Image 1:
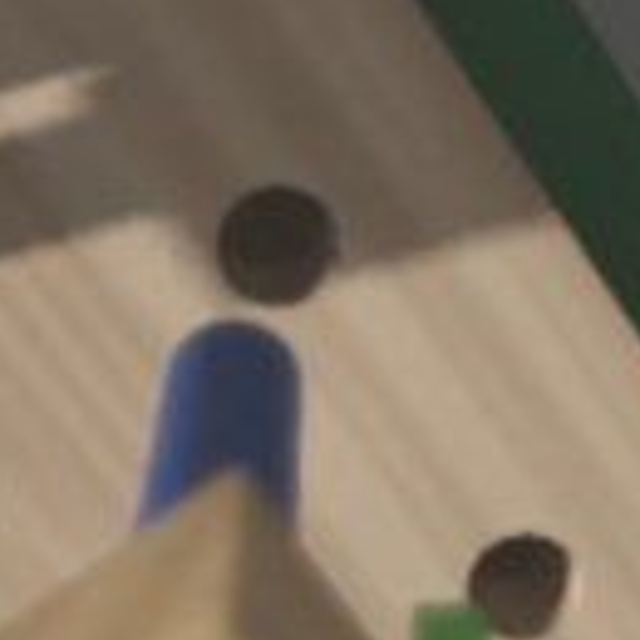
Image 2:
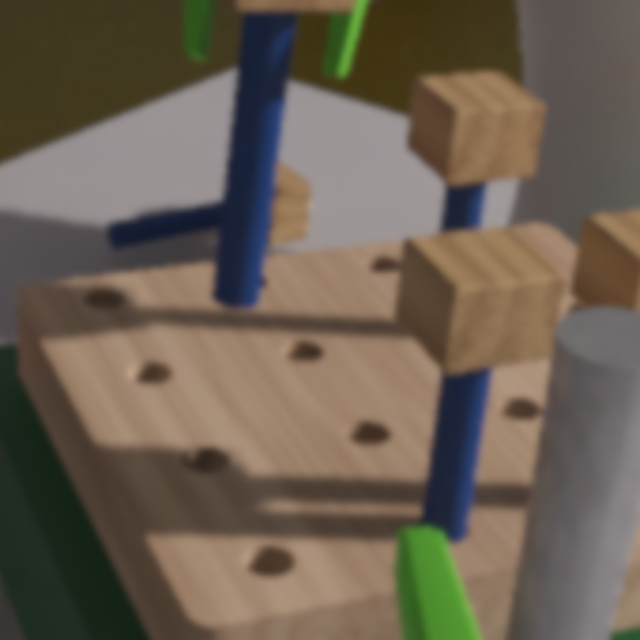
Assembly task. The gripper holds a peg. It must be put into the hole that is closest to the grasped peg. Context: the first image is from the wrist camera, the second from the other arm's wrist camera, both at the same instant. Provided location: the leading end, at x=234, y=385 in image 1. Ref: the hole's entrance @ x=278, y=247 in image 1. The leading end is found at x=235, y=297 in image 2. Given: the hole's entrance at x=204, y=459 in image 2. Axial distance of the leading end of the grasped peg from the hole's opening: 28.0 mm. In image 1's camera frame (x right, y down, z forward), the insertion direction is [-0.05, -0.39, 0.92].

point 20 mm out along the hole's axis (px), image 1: x=295, y=330
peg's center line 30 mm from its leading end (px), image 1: x=206, y=614
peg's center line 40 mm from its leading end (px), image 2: x=269, y=19
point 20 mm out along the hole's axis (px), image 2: x=208, y=345
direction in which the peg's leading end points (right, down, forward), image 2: [-0.12, 0.80, 0.59]
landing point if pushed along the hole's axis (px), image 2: x=227, y=461
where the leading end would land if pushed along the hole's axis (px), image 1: x=221, y=258
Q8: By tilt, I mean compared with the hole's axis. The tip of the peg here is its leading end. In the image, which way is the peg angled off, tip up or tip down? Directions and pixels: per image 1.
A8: Tip up
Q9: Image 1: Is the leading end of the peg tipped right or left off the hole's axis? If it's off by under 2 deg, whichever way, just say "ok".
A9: right
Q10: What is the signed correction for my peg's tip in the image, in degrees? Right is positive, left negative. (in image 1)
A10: -4°
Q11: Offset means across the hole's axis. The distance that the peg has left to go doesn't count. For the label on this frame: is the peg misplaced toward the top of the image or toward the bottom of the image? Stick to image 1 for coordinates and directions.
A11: Bottom
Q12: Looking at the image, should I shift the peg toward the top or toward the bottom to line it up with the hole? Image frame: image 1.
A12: Shift it toward the top of the image.
